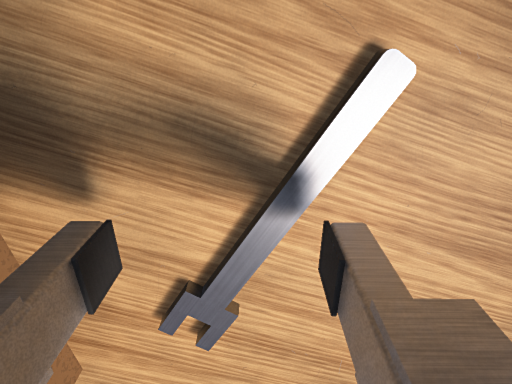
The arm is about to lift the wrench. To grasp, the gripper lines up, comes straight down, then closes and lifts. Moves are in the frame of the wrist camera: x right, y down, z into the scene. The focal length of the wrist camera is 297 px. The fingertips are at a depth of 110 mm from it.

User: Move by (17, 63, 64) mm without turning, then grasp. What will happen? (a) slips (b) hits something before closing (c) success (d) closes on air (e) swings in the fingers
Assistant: b

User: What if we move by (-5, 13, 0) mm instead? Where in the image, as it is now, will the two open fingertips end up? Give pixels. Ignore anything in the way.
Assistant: (104, 278) and (306, 279)

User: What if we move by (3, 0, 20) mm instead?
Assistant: (146, 236) and (318, 237)

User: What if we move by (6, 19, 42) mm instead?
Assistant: (166, 267) and (314, 268)

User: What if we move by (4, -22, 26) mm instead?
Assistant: (152, 186) and (316, 187)
